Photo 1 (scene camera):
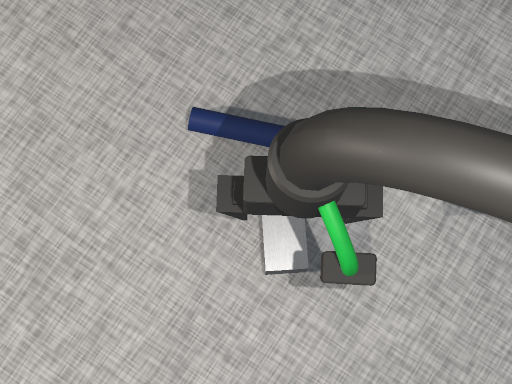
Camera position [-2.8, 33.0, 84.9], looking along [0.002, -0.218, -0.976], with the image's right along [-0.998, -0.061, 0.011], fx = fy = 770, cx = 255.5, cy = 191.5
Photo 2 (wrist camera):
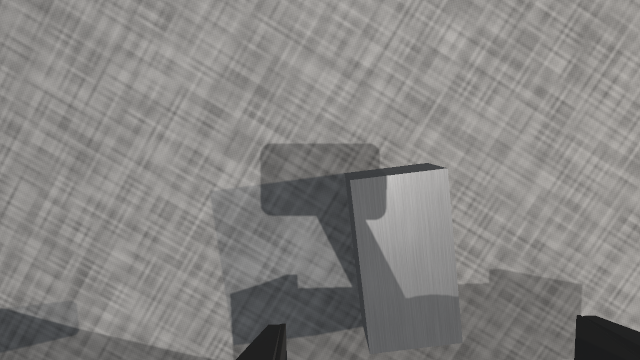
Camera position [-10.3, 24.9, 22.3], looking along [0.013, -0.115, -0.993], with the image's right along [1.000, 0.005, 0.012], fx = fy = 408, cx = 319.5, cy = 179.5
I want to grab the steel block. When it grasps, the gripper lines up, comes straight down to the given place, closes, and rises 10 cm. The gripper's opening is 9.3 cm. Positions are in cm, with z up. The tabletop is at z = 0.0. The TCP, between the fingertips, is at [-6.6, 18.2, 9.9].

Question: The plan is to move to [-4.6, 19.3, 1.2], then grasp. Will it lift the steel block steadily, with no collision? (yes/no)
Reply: yes

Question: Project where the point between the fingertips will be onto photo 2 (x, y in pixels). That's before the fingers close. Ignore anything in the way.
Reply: [422, 238]

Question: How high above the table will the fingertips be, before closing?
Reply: 1.2 cm
